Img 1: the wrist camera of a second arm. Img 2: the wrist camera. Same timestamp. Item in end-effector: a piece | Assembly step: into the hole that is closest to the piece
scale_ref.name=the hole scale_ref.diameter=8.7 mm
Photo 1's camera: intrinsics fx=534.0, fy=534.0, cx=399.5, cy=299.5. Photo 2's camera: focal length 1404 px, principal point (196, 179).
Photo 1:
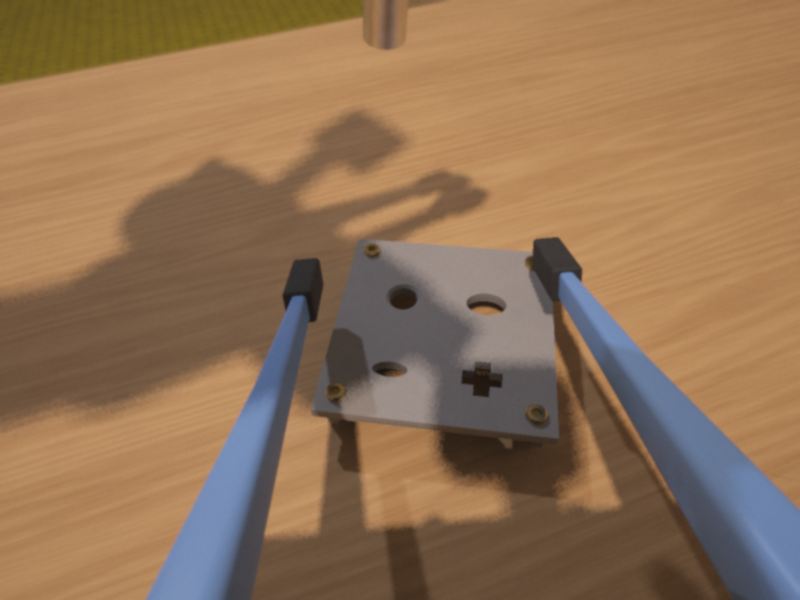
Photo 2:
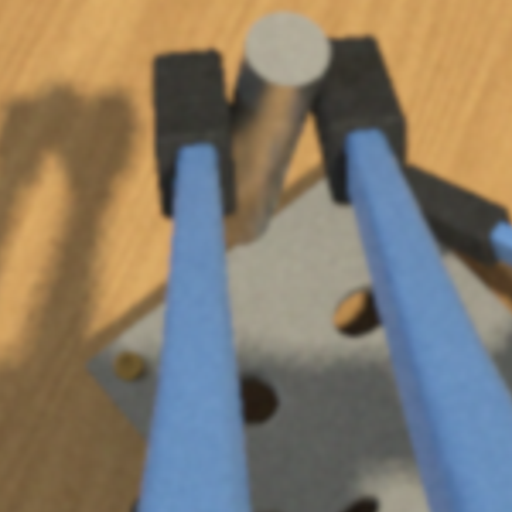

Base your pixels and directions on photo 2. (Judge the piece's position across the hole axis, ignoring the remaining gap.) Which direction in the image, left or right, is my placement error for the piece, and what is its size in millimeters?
Left, 1.5 mm

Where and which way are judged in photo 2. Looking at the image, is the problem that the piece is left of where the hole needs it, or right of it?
It's left of it.

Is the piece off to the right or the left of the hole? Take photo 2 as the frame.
It's off to the left.

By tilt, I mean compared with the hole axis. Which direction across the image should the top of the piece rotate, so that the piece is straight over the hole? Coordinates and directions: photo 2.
Left

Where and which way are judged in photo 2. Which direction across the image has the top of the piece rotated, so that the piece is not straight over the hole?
Right

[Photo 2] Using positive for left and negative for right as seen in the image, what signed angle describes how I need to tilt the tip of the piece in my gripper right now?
-8°
